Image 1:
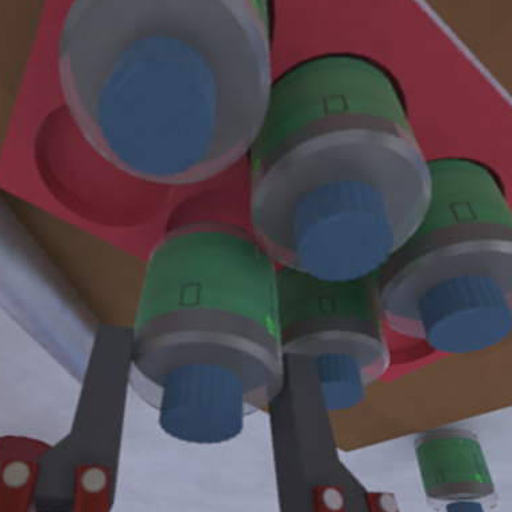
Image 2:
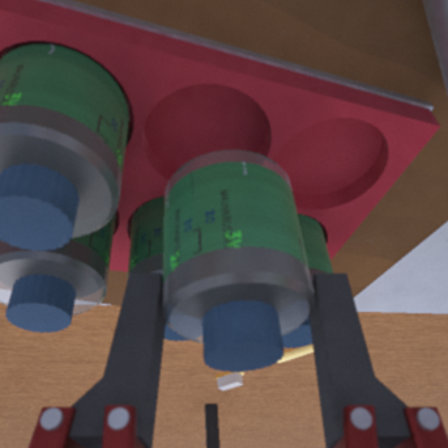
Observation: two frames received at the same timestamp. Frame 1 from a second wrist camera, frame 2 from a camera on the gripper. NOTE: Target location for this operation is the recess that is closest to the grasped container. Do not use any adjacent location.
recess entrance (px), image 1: (225, 240)
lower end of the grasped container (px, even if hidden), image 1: (211, 270)
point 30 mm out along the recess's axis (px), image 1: (222, 297)
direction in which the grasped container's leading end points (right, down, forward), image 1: [0.06, -0.76, 0.65]
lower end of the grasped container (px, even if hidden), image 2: (228, 194)
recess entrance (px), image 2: (208, 143)
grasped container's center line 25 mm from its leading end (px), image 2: (233, 252)
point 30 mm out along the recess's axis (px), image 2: (212, 200)
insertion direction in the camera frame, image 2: [-0.08, -0.80, 0.59]
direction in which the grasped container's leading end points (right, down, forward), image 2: [-0.08, -0.83, 0.56]
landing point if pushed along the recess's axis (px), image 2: (223, 153)
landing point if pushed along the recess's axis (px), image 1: (214, 228)
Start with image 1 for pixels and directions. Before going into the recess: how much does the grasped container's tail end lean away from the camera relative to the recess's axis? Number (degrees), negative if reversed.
-3
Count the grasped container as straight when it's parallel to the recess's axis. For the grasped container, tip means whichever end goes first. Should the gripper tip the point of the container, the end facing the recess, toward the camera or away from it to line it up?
Toward the camera
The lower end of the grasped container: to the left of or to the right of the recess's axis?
left
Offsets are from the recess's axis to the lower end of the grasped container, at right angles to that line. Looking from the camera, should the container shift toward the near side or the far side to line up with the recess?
Far side
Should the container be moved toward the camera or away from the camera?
away from the camera
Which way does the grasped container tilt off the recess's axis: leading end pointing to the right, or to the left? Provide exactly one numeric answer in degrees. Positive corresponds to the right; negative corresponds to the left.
-1
